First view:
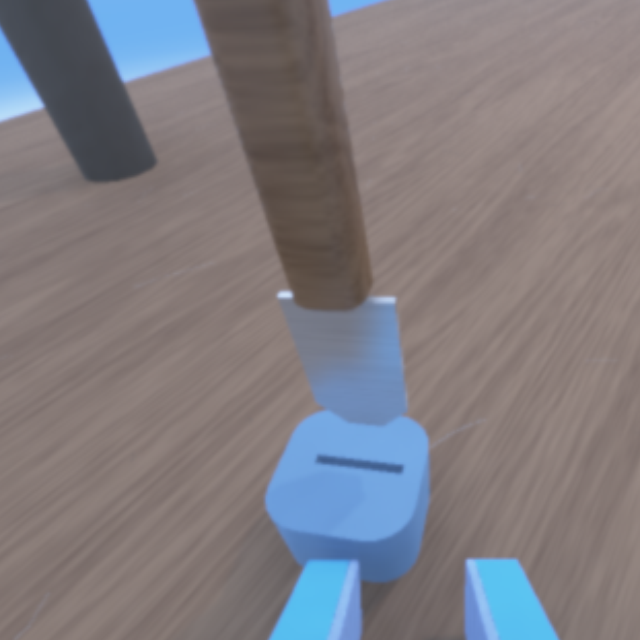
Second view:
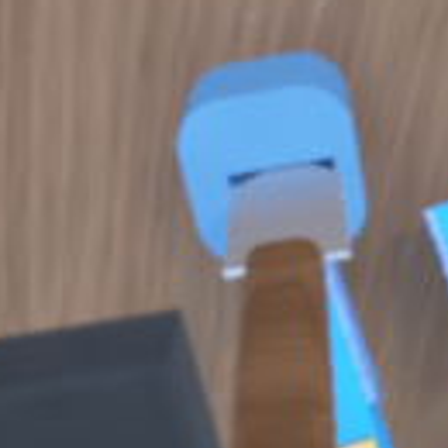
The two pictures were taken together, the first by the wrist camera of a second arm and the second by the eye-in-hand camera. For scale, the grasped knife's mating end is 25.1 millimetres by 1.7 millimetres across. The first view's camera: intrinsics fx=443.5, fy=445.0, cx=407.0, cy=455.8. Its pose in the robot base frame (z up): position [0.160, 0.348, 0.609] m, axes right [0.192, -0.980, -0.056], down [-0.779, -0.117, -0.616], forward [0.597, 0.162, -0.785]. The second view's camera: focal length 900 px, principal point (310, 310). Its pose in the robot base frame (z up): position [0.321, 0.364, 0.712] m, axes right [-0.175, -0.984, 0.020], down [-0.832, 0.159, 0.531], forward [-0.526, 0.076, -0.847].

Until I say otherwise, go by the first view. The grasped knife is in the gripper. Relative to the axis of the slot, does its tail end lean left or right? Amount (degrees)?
left, 2 degrees
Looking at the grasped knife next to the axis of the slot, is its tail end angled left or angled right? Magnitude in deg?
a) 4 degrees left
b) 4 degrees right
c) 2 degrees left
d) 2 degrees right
c
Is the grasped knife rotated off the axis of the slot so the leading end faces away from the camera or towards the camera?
away
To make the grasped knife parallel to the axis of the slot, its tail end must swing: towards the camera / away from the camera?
away
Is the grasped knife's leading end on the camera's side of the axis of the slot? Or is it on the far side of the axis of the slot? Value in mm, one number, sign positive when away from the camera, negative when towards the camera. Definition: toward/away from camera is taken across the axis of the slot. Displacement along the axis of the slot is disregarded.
4.2
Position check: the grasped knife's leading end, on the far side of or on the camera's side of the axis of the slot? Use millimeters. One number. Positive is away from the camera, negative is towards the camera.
4.2
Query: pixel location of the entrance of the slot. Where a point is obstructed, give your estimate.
(358, 464)
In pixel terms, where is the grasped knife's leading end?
(366, 423)
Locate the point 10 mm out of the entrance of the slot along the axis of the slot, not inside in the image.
(353, 442)
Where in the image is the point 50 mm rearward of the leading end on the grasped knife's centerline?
(325, 256)
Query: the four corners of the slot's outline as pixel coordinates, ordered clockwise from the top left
(317, 454), (404, 465), (402, 474), (314, 463)
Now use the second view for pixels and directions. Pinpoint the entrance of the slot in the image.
(281, 172)
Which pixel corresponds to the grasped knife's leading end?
(286, 169)
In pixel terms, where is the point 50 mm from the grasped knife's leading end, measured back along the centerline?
(286, 289)
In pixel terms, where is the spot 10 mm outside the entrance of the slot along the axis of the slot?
(281, 189)
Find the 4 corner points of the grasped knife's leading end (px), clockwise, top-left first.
(264, 171), (308, 163), (308, 166), (265, 174)
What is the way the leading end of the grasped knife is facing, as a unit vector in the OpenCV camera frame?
[-0.02, -0.58, 0.81]
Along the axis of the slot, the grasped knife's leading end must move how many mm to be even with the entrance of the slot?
11.8 mm
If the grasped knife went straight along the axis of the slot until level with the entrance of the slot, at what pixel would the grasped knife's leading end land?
(286, 149)
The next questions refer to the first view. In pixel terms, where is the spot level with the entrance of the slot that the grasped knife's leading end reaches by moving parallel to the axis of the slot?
(371, 450)
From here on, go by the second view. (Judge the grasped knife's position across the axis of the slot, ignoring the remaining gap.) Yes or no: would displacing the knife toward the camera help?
No
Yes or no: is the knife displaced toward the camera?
Yes
